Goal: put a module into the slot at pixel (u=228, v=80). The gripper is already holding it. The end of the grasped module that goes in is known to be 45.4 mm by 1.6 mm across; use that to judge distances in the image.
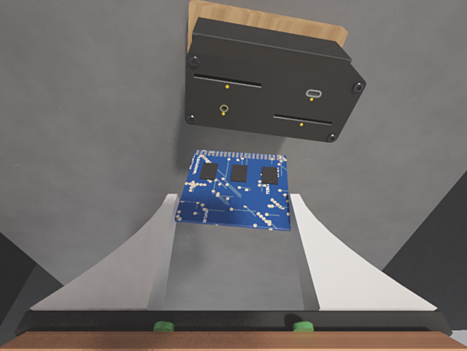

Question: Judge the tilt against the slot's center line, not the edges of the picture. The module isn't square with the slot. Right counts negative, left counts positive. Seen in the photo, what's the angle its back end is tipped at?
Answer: 6°
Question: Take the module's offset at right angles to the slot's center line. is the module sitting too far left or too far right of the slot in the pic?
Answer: too far right
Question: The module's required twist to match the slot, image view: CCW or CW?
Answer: CW
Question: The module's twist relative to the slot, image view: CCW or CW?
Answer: CCW
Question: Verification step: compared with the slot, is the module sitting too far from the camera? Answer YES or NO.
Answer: YES
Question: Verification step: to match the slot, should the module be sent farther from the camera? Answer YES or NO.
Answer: NO
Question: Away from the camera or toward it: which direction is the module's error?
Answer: Away from the camera.
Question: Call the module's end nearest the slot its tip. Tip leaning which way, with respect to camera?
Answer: Toward the camera.
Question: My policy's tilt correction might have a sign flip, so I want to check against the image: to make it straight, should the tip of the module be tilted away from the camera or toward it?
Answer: The tip should be tilted away from the camera.
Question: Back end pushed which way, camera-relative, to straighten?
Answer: Toward the camera.
